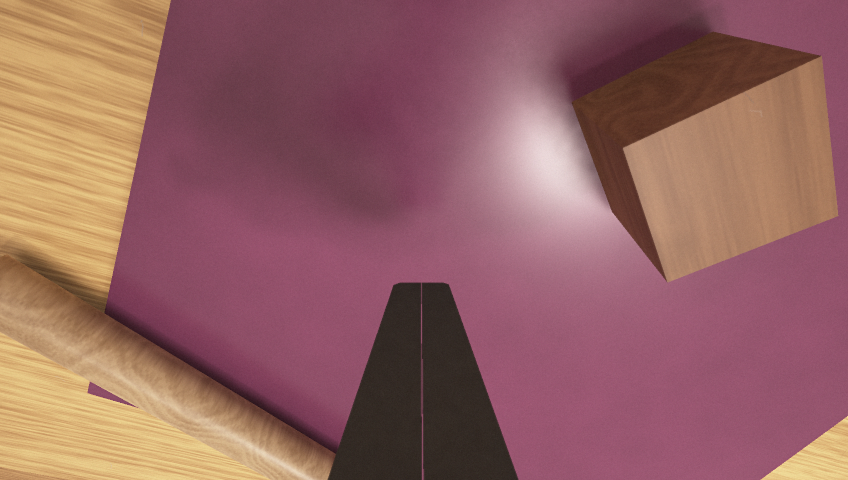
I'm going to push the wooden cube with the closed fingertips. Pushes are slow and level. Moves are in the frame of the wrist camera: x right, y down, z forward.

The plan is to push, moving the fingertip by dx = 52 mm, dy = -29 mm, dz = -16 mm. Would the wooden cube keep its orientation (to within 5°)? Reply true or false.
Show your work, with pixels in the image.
The push goes from (421, 288) to (648, 169).
In the image, it goes mostly right.
The center of mass is at (690, 153). Projected to the push's height, it's at (706, 163).
The push's line passes above the center of mass.
Pushing right, above the center of mass, turns it clockwise.
Answer: false

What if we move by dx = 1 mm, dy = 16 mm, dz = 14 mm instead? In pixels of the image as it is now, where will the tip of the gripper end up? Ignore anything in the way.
(424, 338)
